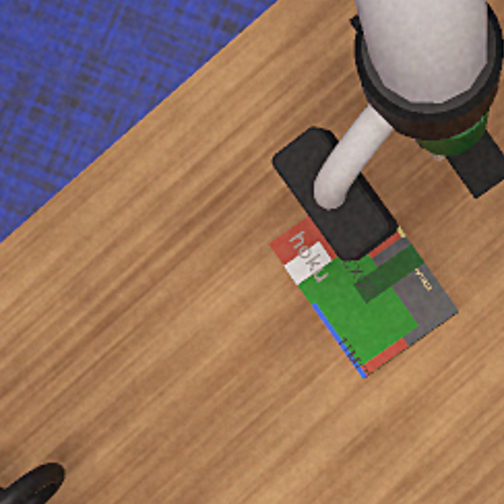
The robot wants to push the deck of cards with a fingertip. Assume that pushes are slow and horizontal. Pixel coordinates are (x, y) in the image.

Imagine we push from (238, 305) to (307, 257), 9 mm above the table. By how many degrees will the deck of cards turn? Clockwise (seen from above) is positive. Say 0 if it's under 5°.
12
